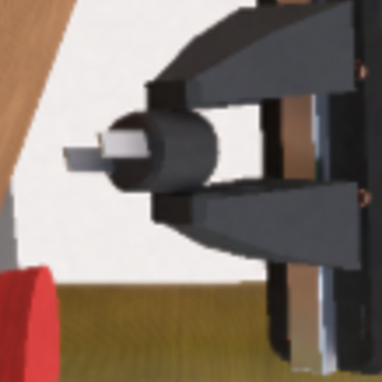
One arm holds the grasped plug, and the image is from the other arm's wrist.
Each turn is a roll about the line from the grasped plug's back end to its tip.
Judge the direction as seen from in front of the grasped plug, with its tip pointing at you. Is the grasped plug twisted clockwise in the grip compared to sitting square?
No

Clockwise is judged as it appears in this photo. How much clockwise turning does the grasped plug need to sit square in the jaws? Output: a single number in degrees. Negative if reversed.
18.6

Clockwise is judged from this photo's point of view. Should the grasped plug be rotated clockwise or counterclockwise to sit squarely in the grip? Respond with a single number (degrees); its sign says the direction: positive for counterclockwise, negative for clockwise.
-18.6
